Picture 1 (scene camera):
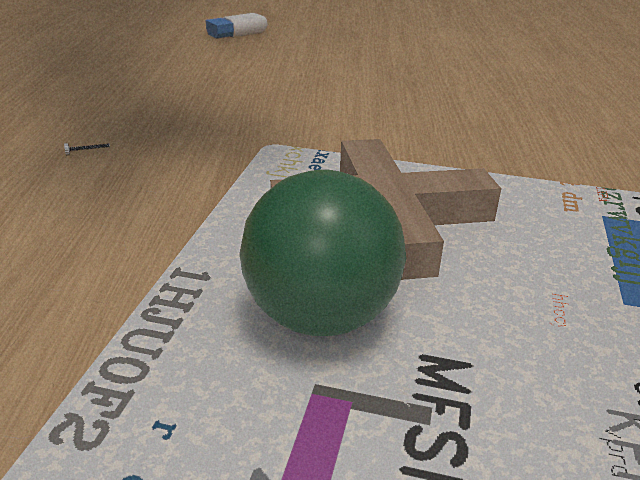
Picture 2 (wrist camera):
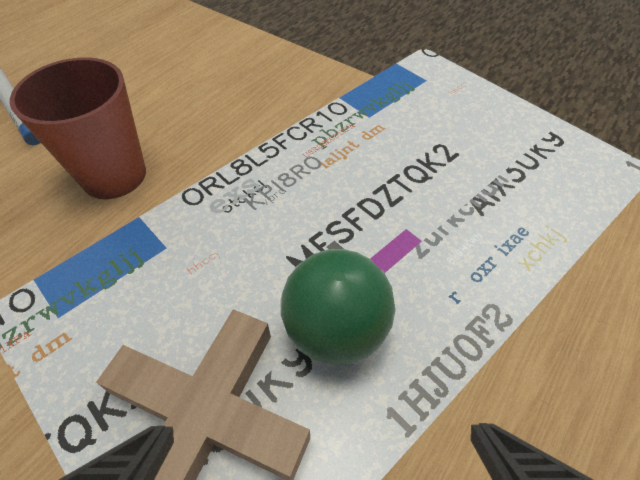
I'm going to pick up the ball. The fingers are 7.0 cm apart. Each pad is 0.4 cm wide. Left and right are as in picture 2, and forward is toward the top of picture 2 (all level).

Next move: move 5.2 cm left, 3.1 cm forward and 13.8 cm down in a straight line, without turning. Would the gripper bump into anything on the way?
Yes
